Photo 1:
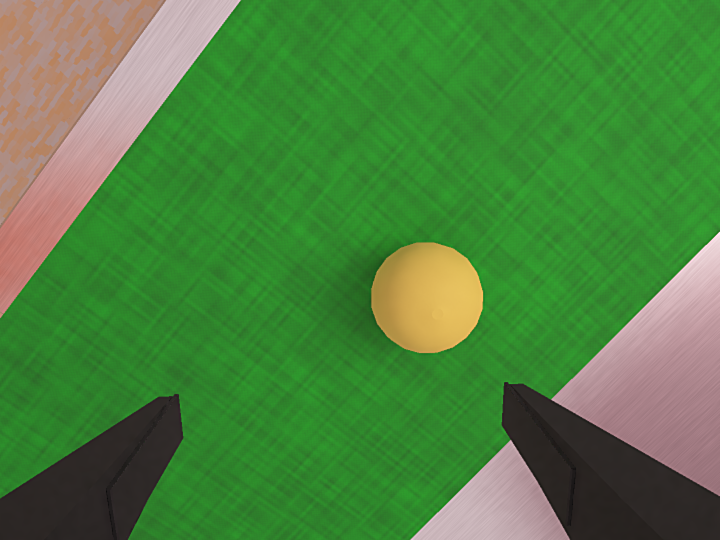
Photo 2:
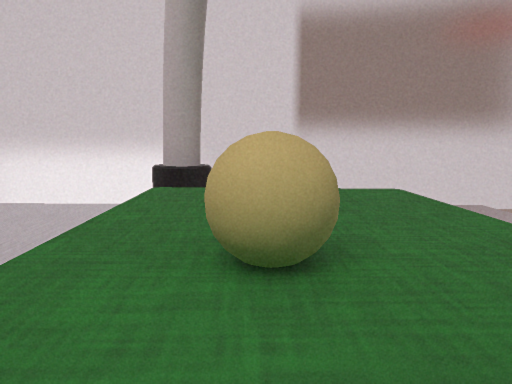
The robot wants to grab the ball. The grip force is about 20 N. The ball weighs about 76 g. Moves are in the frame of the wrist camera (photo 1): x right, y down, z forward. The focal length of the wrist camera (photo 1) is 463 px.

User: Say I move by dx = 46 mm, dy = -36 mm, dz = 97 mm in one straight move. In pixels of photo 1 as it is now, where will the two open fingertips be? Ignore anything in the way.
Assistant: (356, 275) and (535, 271)

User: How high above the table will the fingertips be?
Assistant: 68 mm

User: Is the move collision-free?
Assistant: Yes
